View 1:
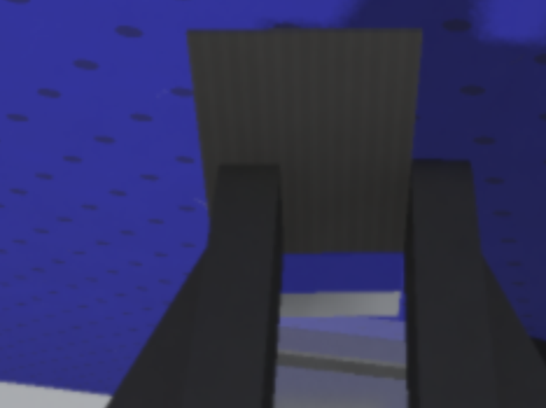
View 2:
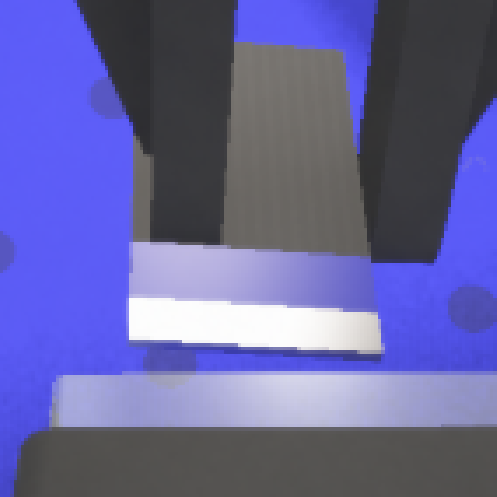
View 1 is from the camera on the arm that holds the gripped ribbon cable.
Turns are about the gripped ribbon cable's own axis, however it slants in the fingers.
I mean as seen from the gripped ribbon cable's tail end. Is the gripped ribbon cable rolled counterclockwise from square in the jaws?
yes
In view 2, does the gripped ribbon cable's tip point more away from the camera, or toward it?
toward
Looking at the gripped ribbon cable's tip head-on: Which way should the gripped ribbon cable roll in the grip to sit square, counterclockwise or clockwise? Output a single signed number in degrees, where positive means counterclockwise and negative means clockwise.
2
